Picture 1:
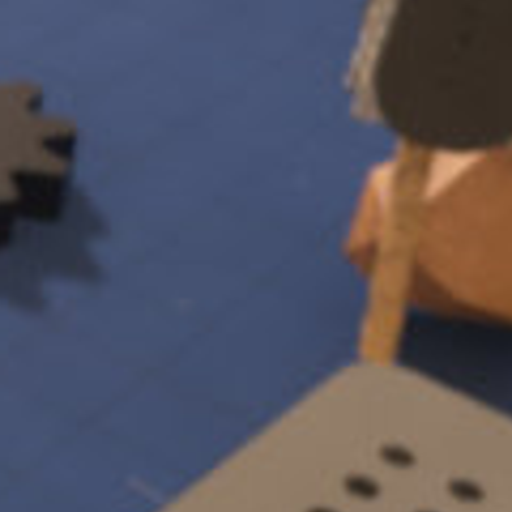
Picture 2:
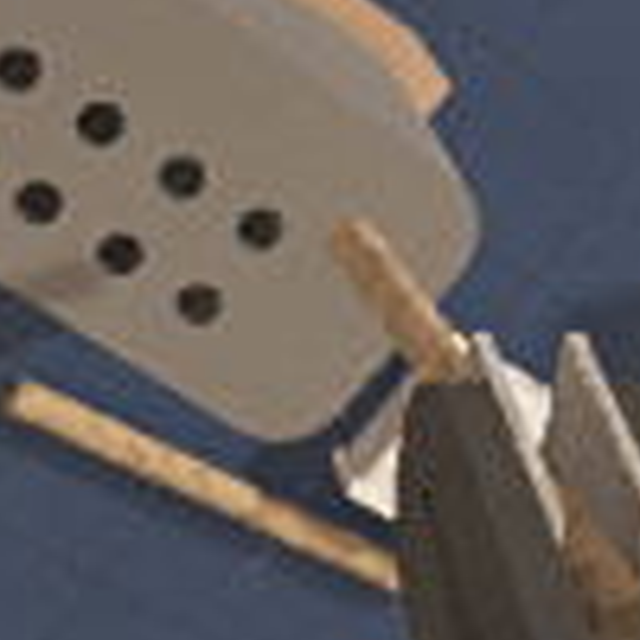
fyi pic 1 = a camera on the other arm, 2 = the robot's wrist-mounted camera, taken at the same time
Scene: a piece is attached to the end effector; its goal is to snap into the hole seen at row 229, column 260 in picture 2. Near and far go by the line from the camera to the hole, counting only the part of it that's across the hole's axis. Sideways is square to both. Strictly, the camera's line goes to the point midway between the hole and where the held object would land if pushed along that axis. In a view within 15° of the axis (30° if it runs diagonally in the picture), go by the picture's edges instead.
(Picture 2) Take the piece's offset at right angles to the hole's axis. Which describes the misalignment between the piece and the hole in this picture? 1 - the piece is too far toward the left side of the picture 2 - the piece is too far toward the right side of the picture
2
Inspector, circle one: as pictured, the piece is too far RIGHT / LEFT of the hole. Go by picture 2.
Right
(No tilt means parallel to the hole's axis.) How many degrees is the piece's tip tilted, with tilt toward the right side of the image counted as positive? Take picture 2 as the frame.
-6°
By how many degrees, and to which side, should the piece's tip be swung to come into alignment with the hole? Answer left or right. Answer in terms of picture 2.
6 degrees, right
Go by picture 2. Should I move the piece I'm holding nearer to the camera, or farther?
I should move it farther.
